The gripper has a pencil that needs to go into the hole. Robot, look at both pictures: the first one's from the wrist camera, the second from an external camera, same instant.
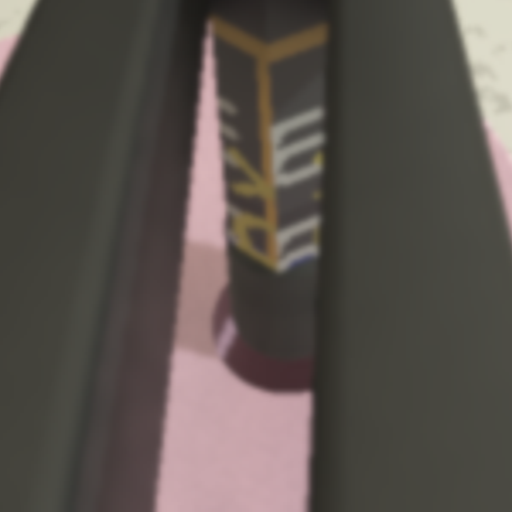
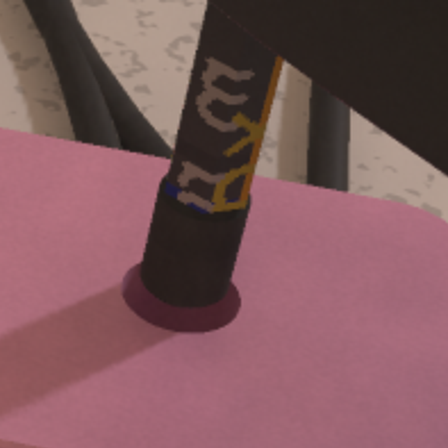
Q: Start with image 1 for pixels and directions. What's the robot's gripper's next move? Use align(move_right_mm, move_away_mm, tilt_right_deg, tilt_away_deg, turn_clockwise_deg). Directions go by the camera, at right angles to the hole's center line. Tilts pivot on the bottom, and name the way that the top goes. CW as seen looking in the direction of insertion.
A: align(0.0, 0.0, 0, 0, 0)
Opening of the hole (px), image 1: (290, 319)
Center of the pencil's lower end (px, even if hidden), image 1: (290, 311)
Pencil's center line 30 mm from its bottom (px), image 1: (280, 88)
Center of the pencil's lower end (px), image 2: (182, 285)
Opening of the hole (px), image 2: (180, 294)
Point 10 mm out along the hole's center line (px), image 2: (197, 224)
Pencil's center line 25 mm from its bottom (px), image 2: (228, 101)
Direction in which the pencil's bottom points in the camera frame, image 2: [-0.08, 0.66, 0.74]
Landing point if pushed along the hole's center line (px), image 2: (180, 294)
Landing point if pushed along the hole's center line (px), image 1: (290, 319)
